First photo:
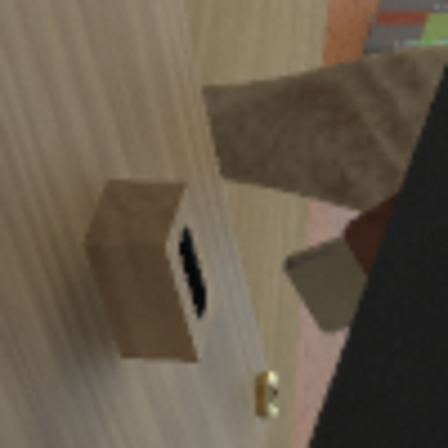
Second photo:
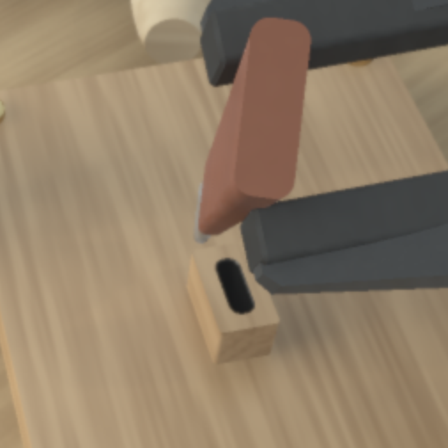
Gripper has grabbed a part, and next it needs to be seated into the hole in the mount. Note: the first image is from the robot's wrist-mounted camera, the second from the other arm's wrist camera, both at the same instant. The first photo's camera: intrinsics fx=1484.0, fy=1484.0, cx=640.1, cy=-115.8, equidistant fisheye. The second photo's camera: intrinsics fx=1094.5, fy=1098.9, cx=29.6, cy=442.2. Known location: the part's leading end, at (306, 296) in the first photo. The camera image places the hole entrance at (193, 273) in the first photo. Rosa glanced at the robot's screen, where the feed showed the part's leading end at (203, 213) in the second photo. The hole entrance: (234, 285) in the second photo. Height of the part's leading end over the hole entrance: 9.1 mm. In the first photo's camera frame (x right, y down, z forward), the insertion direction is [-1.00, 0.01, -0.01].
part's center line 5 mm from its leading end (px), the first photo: (349, 280)
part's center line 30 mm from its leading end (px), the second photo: (253, 137)
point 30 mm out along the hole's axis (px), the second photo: (266, 130)
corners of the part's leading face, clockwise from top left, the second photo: (199, 183), (213, 185), (207, 243), (192, 241)
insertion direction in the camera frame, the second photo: [0.03, 0.51, 0.86]
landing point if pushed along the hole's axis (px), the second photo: (196, 256)
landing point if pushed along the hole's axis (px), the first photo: (215, 293)
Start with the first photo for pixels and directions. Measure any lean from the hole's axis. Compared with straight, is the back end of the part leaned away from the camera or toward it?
Toward the camera
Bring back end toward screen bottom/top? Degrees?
Toward screen bottom, 19°
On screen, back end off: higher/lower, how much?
Higher, 19°
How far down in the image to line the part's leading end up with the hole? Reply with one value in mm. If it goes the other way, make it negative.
-1.8
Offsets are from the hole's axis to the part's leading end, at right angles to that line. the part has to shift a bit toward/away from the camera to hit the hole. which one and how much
toward, 7.5 mm
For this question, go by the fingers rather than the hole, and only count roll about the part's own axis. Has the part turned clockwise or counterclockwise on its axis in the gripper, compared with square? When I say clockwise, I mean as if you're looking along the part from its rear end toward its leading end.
clockwise
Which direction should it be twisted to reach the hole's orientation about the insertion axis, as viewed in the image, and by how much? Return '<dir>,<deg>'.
counterclockwise,19
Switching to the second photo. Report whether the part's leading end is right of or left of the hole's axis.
left
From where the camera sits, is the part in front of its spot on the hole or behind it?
behind
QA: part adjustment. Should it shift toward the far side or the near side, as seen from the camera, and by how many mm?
Near side, 4.5 mm
